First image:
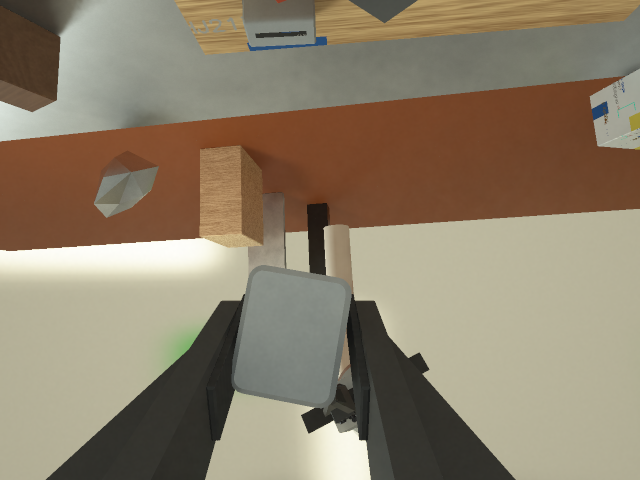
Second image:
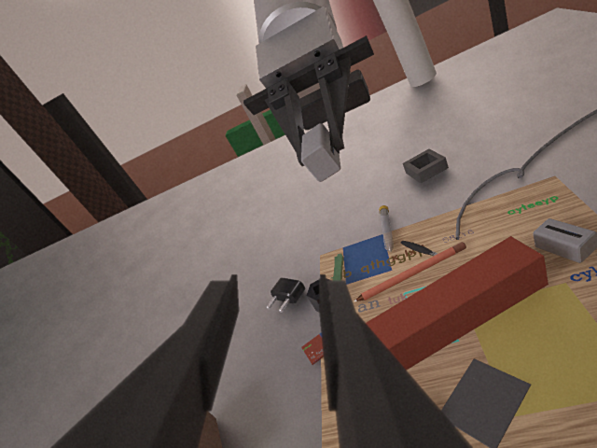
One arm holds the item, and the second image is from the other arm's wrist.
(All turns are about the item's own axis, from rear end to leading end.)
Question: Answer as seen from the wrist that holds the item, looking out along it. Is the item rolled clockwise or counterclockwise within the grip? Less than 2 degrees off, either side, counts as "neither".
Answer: Clockwise
